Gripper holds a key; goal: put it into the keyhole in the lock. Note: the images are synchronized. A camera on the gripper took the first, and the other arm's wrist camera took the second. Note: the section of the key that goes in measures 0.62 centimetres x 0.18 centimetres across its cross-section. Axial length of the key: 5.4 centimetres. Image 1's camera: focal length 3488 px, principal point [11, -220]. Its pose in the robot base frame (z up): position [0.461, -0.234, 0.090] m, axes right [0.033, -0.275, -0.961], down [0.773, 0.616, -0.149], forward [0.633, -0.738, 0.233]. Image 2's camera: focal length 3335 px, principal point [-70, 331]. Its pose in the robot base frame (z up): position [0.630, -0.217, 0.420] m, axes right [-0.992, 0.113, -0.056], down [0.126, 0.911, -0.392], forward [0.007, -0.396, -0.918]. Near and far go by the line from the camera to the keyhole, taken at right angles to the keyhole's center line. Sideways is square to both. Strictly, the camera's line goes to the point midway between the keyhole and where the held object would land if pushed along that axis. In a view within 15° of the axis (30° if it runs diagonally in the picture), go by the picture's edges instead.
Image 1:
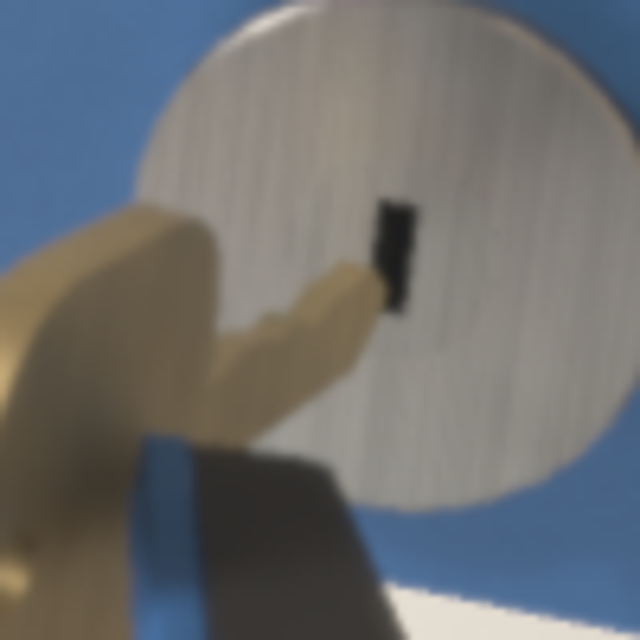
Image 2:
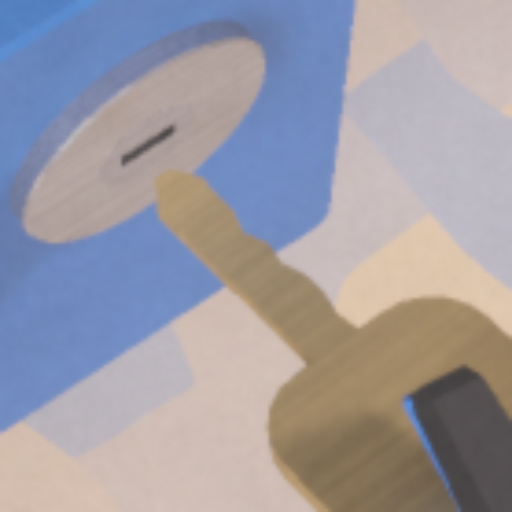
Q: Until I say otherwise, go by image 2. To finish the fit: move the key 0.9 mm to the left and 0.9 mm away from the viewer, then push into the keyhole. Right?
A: Not yet. That move goes the wrong way. Swing the key's back end 6 deg to the left and 10 deg away from the viewer, pivoting on its tip. Roll it 2 deg anticlockwise, as seen from its back end. Move the key 0.9 mm to the right and 0.9 mm away from the viewer. Then guide it straight in.
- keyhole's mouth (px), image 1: [392, 257]
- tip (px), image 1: [367, 299]
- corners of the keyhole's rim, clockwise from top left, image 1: [378, 197], [420, 205], [406, 317], [364, 309]
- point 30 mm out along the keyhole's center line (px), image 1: [295, 454]
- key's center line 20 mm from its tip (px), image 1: [231, 391]
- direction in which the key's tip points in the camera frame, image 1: [0.43, -0.10, 0.90]
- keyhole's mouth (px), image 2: [147, 145]
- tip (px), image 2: [162, 178]
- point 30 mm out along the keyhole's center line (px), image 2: [322, 364]
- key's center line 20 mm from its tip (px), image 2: [288, 300]
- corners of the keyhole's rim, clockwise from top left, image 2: [120, 157], [174, 122], [174, 133], [121, 167]
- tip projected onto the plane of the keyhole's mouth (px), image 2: [138, 148]
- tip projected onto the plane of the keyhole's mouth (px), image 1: [379, 274]
